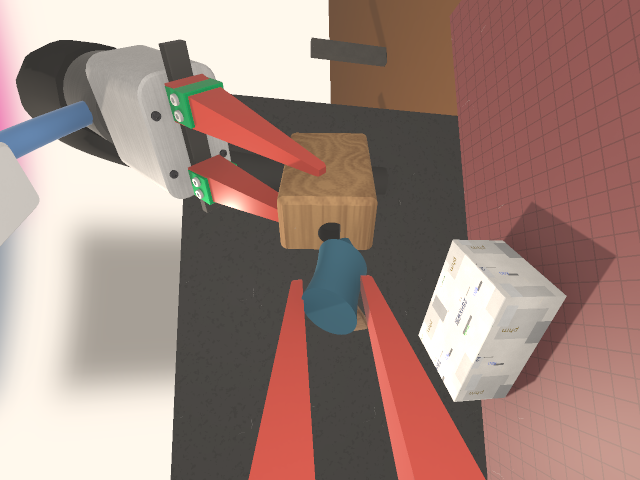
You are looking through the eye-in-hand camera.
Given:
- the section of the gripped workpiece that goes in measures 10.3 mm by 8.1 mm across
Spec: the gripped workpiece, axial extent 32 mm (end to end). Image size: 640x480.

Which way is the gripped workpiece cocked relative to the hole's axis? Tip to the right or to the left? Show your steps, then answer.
Tip at x=346, y=247
30 mm back along its center line: x=330, y=306
If it were straight, that would be at x=349, y=310
The difference has a component of 18.9 px to the left
At about 3.12 px/mm, that's 18.9 / 3.12 = 6.1 mm
Its tail end leans asin(6.1 / 30) = 12° that way, so its tip points to the right
=> right
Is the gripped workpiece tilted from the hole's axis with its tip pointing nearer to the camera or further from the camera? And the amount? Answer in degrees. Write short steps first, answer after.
If it were straight, the gripped workpiece would be seen about 42° from end-on
It's seen about 41° from end-on
Its tail end leans 42 - 41 = 1° nearer to the camera, so its tip points further from the camera
=> further, 1 deg
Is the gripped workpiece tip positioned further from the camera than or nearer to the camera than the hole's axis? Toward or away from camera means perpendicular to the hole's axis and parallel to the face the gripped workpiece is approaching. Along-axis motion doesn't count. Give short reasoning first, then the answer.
Tip at x=346, y=247, hole at x=331, y=233
Gap along the axis ≈ 6.6 mm
Pushed straight in, it lands at x=346, y=236
Its miss has a component of 3.7 px further from the camera
Scale that way ≈ 1.93 px/mm
Offset = 3.7 / 1.93 = 1.9 mm
=> further
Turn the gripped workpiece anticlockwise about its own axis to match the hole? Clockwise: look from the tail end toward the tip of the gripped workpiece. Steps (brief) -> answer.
Across its tip, its midline runs from x=338, y=250 to x=355, y=245
Matched to the hole, that would run from x=337, y=246 to x=356, y=249
So it's rolled about 30° anticlockwise
=> no
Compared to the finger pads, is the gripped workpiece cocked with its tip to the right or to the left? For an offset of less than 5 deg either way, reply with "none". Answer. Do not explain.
right
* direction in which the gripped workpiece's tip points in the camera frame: [0.23, -0.62, 0.75]
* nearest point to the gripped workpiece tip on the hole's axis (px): x=331, y=244
